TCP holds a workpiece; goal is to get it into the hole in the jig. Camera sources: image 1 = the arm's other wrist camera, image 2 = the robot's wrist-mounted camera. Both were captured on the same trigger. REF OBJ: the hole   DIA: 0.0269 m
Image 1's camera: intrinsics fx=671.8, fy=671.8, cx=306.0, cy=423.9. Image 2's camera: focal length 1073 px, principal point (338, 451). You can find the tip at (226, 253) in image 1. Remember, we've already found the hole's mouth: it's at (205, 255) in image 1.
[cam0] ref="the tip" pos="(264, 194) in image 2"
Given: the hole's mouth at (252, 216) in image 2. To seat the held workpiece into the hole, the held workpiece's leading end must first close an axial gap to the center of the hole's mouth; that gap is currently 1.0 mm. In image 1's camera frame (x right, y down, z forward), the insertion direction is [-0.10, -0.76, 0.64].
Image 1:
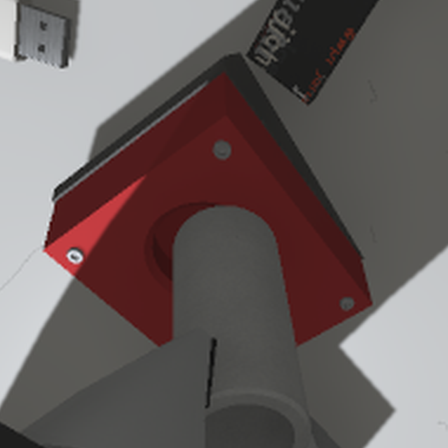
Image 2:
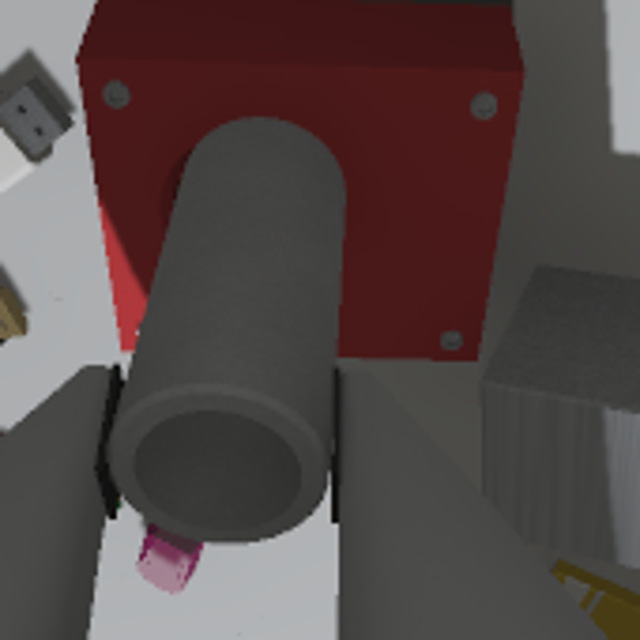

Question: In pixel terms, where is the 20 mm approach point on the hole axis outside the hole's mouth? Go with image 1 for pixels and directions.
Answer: (205, 305)
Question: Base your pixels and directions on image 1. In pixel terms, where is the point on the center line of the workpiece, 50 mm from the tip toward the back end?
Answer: (238, 386)
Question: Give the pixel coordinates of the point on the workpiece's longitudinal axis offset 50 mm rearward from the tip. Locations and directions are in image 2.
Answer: (231, 391)
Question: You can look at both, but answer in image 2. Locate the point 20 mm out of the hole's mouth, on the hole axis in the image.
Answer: (244, 290)
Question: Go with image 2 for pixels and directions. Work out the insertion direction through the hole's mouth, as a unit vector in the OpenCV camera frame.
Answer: [0.01, -0.73, 0.69]
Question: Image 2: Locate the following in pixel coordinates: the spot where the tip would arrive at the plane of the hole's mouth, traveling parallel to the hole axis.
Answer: (264, 190)
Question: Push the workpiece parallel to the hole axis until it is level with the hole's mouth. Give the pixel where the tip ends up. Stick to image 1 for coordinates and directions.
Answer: (225, 251)
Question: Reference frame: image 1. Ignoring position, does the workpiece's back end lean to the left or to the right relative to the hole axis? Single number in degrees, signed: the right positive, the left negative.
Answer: 2
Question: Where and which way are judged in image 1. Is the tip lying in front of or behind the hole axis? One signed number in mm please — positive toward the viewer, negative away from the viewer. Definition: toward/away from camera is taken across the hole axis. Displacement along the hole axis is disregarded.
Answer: 1
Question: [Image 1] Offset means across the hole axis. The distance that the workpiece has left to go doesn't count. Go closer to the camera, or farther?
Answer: Farther.
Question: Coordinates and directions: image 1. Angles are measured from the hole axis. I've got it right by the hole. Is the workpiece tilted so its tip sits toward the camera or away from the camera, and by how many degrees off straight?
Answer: Tip away from the camera, 3°
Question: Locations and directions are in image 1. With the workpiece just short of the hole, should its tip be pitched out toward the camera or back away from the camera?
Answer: Out toward the camera
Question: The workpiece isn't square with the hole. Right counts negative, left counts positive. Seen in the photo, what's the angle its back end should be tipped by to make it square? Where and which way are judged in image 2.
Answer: -2°
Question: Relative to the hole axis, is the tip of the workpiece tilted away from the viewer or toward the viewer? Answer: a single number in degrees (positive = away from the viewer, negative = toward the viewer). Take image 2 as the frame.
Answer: 3
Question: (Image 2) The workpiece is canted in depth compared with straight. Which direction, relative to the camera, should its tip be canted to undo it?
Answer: Toward the camera
